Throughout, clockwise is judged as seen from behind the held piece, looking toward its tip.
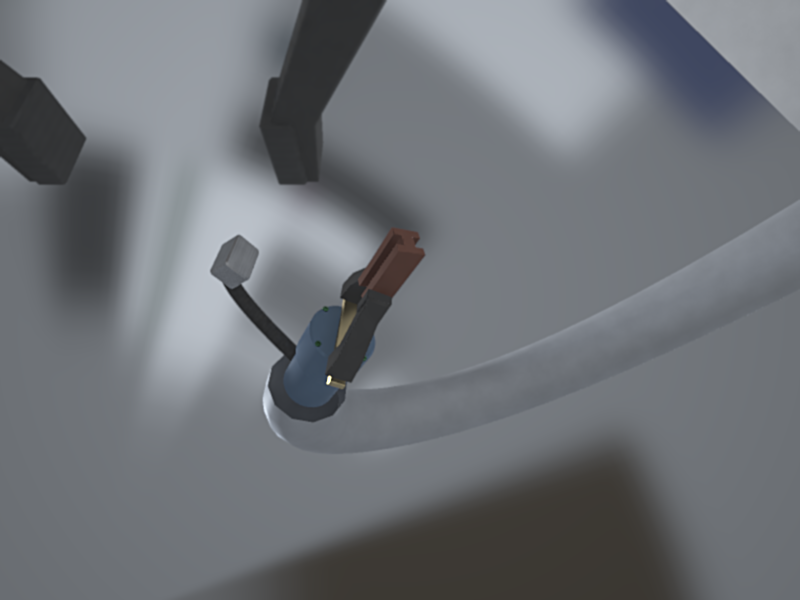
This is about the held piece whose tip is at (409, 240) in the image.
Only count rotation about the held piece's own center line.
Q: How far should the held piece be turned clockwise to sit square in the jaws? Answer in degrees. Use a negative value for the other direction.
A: -18
